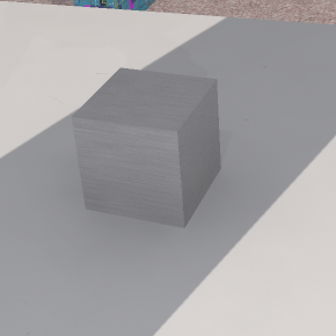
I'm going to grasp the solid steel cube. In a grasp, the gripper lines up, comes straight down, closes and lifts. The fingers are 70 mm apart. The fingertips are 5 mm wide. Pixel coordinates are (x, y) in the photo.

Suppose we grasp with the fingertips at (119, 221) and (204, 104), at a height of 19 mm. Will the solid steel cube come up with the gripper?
Yes.
